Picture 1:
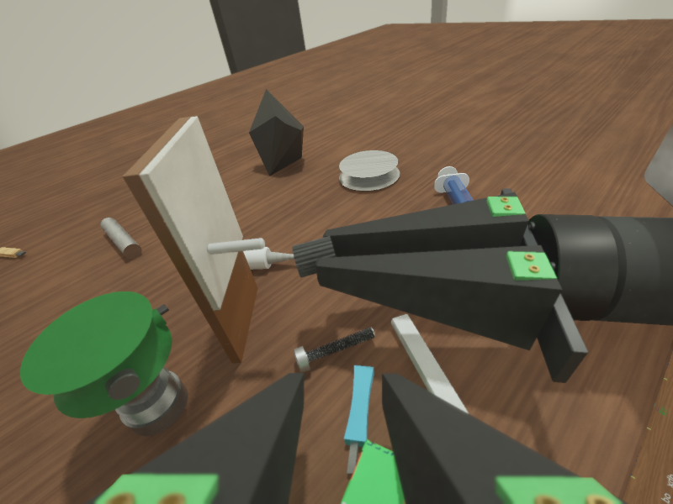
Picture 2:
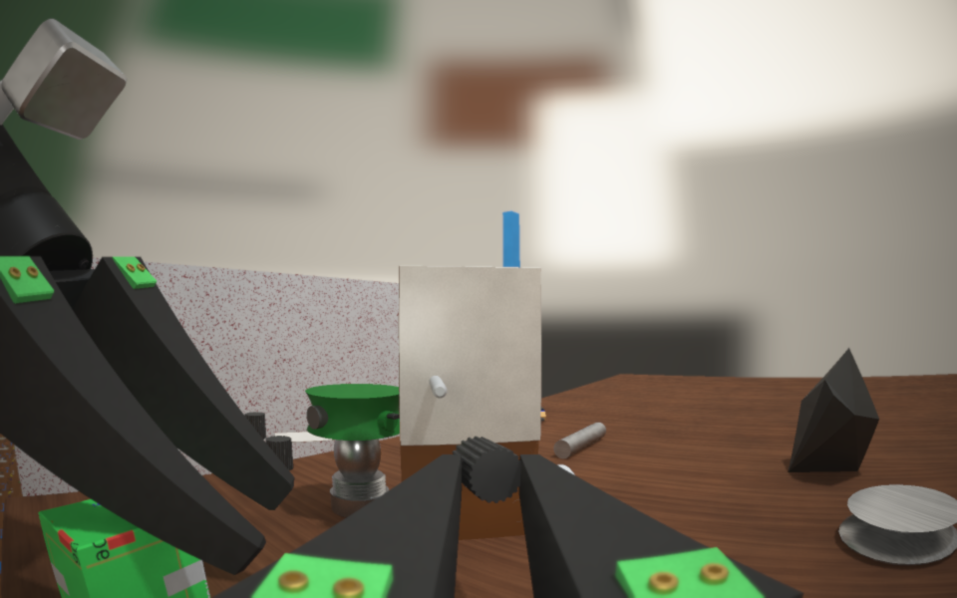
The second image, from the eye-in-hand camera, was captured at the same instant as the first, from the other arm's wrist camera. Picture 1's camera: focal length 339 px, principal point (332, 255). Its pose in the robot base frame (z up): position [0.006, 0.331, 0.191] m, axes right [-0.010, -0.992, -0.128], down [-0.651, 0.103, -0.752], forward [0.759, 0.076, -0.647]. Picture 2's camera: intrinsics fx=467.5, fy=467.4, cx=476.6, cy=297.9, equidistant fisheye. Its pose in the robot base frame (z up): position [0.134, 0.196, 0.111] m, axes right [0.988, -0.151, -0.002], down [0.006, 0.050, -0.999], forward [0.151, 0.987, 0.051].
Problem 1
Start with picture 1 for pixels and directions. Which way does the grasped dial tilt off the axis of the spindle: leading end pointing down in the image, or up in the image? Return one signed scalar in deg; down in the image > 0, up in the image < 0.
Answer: 9.1

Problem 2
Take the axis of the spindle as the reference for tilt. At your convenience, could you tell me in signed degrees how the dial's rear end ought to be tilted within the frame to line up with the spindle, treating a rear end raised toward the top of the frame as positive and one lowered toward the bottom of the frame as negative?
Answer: -9.1°

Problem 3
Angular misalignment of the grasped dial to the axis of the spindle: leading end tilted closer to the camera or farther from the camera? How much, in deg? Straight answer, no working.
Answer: Closer, 5.7°

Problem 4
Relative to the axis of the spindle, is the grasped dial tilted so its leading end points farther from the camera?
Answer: No

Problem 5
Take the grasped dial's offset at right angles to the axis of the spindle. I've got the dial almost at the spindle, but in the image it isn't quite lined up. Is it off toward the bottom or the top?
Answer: bottom

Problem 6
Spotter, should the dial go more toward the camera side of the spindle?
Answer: Yes
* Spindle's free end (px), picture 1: (263, 243)
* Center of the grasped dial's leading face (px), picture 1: (296, 261)
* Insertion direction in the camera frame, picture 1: [-0.99, 0.10, 0.08]
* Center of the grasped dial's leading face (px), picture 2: (475, 461)
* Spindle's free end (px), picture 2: (440, 391)
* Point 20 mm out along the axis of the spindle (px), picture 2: (444, 399)
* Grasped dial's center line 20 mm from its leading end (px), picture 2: (493, 473)
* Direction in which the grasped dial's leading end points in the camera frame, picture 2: [-0.32, 0.11, 0.94]
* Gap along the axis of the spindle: 1.16 cm
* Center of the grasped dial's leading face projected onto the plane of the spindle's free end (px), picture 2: (470, 453)
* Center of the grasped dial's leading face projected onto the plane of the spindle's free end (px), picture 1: (277, 263)

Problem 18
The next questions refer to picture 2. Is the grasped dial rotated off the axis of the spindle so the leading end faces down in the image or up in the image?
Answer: Down

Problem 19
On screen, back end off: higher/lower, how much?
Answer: Higher, 3.4°
